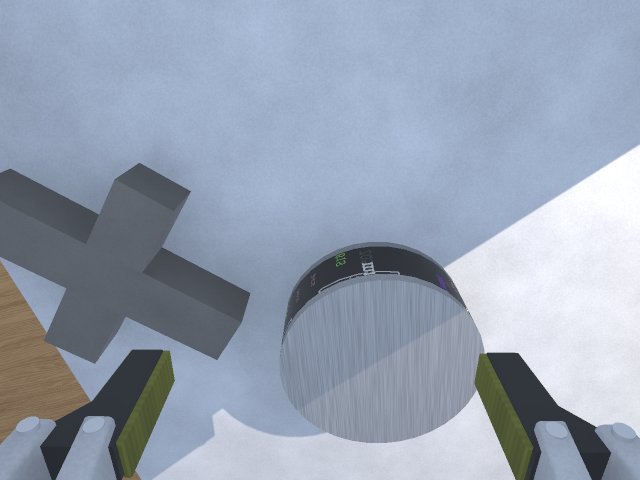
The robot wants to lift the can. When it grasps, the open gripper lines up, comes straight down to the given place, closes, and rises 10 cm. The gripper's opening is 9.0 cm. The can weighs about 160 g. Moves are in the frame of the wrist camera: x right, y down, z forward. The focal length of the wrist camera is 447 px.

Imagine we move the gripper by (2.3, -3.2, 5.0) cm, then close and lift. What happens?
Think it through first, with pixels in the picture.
Open fingertips: (270, 252) and (490, 254)
Their height above the table: 1.8 cm
Way in: clear.
The fingers overlap it by 1.7 cm from their tips.
They meet a corner or a slope.
That's too steep for friction to hold.
Answer: It slips out as the fingers close.

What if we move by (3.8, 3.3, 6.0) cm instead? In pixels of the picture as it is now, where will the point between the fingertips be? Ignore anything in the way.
(412, 404)

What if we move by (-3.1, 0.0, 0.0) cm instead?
(219, 366)

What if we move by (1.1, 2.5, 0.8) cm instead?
(360, 438)

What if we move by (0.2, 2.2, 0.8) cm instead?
(331, 429)

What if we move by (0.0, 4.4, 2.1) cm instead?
(323, 476)

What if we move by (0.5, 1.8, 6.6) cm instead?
(333, 365)

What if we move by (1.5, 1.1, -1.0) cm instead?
(380, 417)

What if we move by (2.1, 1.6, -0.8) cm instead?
(401, 430)
